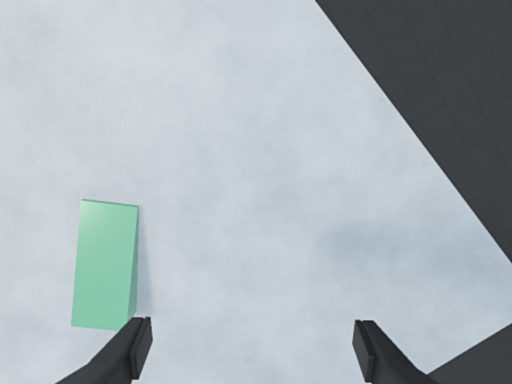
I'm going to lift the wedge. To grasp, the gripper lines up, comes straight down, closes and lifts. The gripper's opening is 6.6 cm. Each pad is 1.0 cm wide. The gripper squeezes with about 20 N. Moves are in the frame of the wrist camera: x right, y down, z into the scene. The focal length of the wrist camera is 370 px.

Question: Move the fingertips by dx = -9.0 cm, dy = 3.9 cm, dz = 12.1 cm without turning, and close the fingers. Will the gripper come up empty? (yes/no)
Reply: yes

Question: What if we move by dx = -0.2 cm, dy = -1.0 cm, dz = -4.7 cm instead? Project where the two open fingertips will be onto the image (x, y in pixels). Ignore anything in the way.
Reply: (76, 365) and (404, 369)

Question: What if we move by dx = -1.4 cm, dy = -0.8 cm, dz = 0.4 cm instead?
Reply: (113, 301) and (308, 304)

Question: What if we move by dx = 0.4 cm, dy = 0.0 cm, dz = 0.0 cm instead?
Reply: (164, 328) and (365, 331)

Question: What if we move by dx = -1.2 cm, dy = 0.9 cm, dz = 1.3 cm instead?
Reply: (130, 341) and (312, 344)
